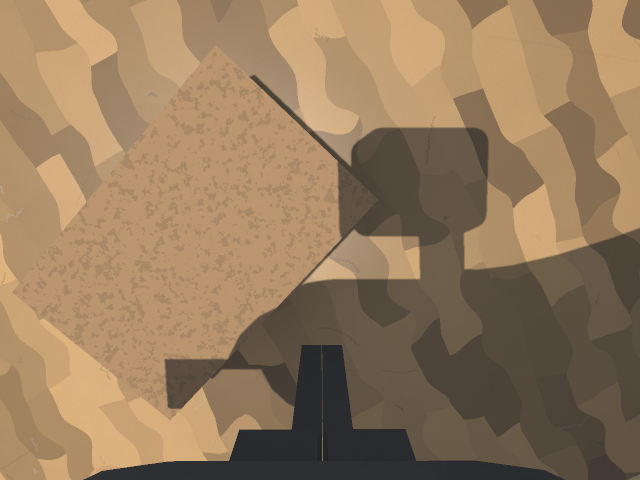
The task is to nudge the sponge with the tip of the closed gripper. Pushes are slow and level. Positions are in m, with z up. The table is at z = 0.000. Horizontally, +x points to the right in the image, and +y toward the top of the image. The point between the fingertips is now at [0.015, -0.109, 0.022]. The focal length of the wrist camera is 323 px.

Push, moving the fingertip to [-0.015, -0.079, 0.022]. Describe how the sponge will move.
It slides along with almost no turn.

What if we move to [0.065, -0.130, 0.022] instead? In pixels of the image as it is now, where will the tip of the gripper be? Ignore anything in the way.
[464, 412]

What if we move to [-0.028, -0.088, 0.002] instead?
[215, 283]

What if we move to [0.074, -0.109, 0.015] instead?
[482, 348]

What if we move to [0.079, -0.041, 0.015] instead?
[513, 156]
